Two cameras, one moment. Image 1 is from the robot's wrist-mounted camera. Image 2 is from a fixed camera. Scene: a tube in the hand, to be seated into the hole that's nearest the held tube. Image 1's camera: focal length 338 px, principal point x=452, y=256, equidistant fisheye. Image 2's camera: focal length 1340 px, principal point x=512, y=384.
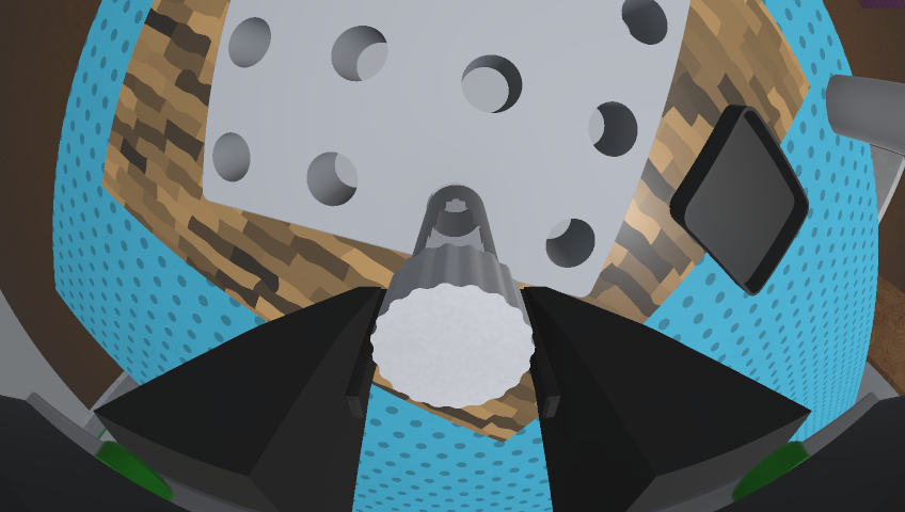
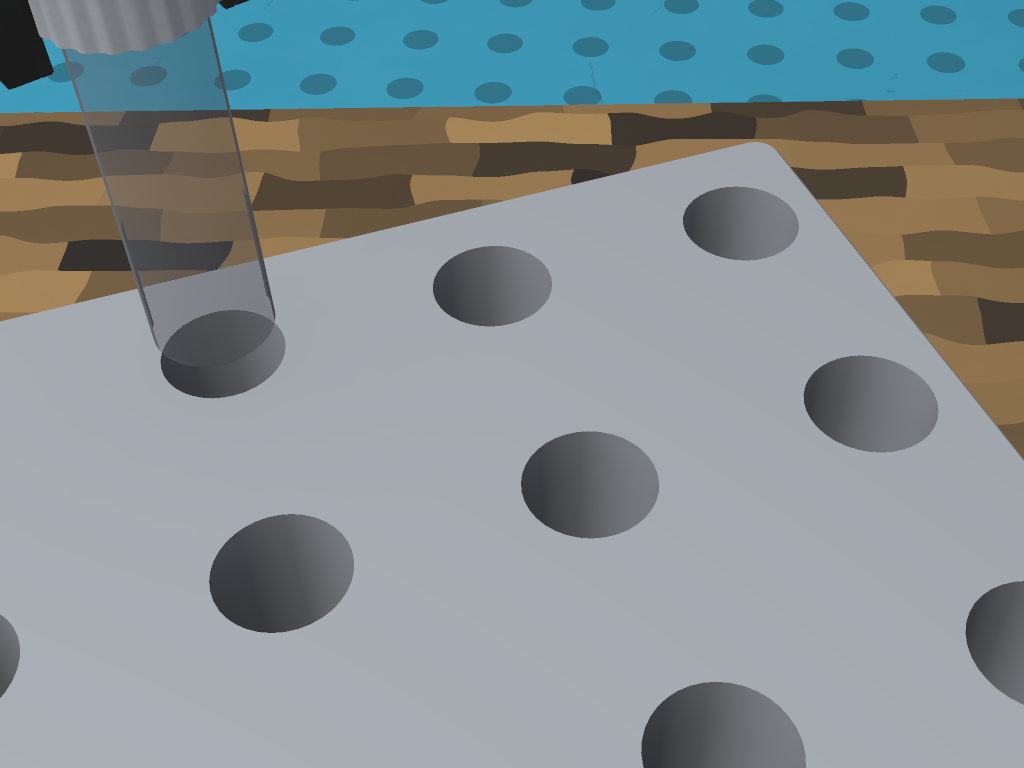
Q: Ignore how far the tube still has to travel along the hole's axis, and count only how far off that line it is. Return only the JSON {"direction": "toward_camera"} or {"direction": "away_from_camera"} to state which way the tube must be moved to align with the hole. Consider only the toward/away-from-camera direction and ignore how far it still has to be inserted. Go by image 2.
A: {"direction": "away_from_camera"}
